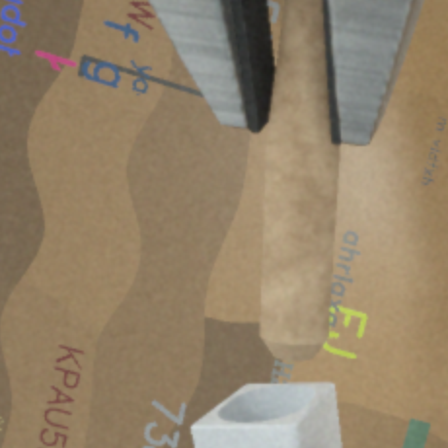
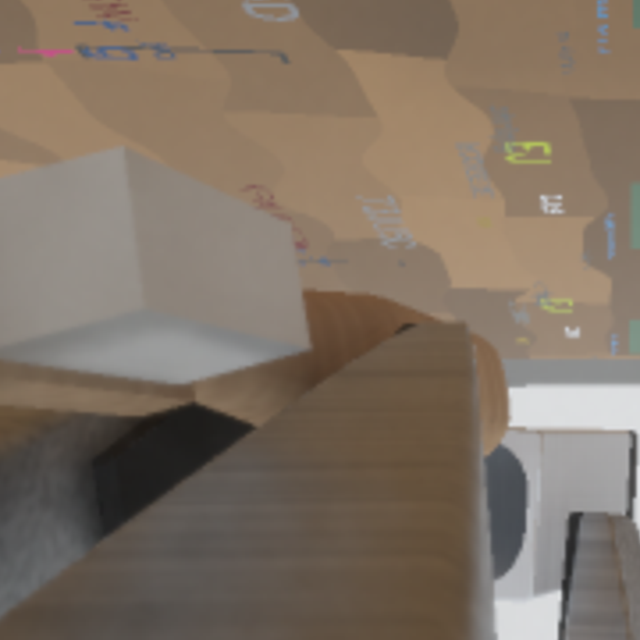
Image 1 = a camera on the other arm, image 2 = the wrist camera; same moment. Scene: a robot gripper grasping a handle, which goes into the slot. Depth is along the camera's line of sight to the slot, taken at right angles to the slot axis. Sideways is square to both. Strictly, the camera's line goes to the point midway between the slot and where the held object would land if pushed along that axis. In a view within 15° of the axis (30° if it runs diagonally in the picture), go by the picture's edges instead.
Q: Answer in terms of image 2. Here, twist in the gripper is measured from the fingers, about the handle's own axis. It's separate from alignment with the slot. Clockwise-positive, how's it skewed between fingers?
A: -14°

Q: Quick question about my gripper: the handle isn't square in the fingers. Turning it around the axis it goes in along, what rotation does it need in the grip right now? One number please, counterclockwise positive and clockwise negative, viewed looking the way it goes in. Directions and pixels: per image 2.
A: -14°

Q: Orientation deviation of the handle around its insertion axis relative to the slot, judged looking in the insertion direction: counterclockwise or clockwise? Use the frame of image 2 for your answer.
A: counterclockwise

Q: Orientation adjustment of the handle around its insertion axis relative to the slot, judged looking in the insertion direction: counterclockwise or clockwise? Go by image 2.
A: clockwise

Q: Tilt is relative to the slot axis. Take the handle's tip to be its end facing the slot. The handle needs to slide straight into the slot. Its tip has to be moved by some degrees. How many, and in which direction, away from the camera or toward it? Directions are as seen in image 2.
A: 9 degrees, toward the camera.

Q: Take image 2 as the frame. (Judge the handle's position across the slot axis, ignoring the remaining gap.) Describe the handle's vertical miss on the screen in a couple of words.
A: Too far up
